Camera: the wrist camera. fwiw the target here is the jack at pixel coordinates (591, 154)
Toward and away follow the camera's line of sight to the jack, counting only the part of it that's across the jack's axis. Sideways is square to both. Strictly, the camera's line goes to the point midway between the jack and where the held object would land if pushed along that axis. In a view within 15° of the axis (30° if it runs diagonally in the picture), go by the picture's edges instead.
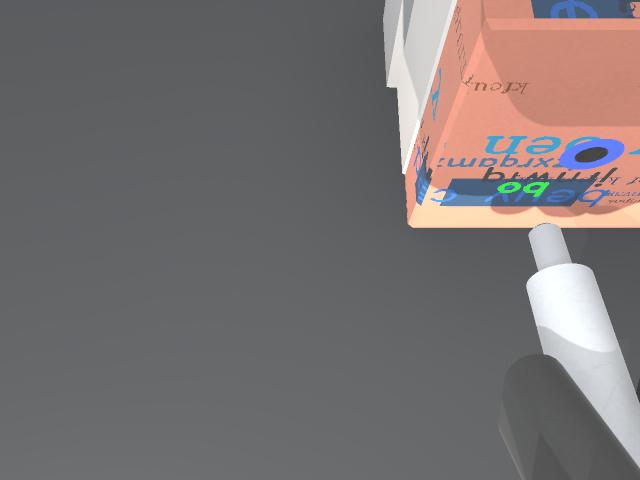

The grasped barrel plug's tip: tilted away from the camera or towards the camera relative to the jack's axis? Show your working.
If it were straight, the grasped barrel plug would be seen about 69° from end-on
It's seen about 56° from end-on
Its tail end leans 69 - 56 = 13° towards the camera, so its tip points away from the camera
Final answer: Away
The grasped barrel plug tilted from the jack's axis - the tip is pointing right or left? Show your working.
Tip at (543, 229)
30 mm back along its center line: (593, 390)
If it were straight, that would be at (571, 402)
The difference has a component of 25.1 px right
At about 7.14 px/mm, that's 25.1 / 7.14 = 3.5 mm
Its tail end leans asin(3.5 / 30) = 7° that way, so its tip points left
Final answer: Left
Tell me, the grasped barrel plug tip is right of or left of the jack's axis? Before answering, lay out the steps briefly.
Tip at (543, 229), jack at (591, 154)
Gap along the axis ≈ 15.4 mm
Pushed straight in, it lands at (531, 154)
Its miss has a component of 58.8 px left
Scale that way ≈ 5.8 px/mm
Offset = 58.8 / 5.8 = 10.1 mm
Final answer: Left
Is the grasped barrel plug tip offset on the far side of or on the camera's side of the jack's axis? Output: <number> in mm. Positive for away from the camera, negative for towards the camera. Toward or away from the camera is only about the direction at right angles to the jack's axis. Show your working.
Tip at (543, 229), jack at (591, 154)
Gap along the axis ≈ 15.4 mm
Pushed straight in, it lands at (531, 154)
Its miss has a component of 12.7 px towards the camera
Scale that way ≈ 2.46 px/mm
Offset = 12.7 / 2.46 = 5.2 mm
Final answer: -5.2
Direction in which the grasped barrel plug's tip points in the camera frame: [0.00, -0.80, 0.59]
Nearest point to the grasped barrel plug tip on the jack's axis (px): (606, 229)
